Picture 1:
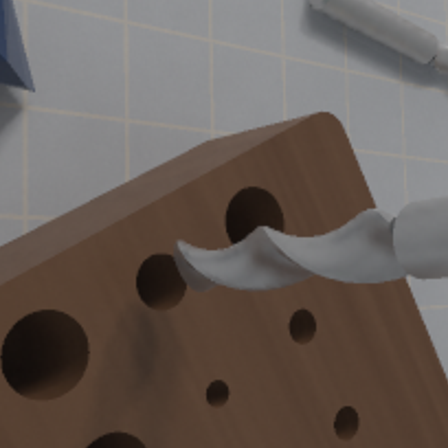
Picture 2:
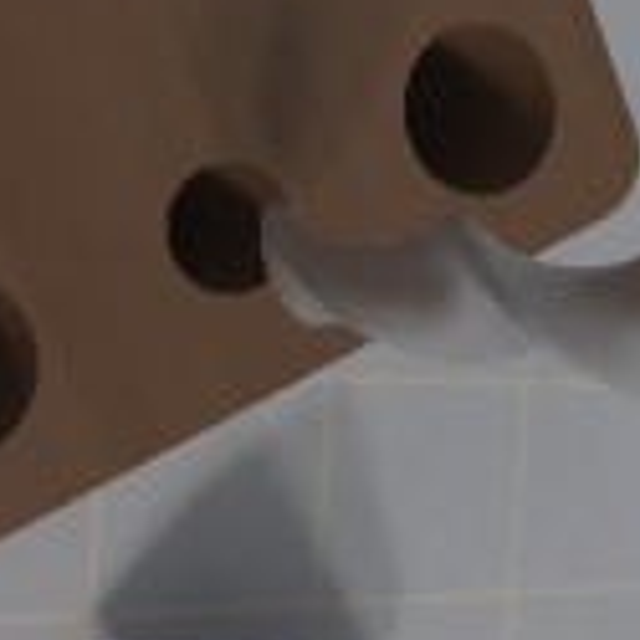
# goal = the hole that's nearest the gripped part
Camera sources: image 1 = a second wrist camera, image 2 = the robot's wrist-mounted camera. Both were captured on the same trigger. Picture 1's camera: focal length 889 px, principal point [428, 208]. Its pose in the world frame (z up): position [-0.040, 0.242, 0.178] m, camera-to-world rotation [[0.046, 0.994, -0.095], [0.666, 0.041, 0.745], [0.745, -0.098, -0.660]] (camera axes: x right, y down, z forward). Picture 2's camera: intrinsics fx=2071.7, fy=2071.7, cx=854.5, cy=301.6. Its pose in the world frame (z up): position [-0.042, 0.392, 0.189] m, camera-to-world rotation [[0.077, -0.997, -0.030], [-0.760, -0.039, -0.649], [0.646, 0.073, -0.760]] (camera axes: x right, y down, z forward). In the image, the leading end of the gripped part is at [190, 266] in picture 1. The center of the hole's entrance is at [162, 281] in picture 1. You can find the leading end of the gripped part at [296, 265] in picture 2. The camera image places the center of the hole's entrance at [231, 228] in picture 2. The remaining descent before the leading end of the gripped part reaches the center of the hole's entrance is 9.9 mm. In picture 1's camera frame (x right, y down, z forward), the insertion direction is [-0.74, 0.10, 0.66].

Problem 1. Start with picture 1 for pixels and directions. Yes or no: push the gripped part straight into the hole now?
No. Swing the gripped part's rear end 3° farther from the camera, pivoting on its leading end. Move the gripped part 2.2 mm down in the image and 0.6 mm farther from the camera. Then slide it straight in.
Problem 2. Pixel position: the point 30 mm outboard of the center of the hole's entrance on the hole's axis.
[269, 273]
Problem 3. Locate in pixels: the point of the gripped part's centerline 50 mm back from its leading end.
[393, 243]
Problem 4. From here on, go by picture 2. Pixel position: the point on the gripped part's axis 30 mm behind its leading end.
[535, 298]
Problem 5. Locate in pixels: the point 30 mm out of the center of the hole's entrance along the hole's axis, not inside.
[426, 249]
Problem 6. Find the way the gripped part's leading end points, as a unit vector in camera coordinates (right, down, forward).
[-0.68, -0.08, 0.73]
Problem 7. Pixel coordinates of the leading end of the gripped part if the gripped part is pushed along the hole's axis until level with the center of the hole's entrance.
[238, 257]
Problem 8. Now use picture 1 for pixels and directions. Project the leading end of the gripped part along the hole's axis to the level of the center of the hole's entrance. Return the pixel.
[158, 269]
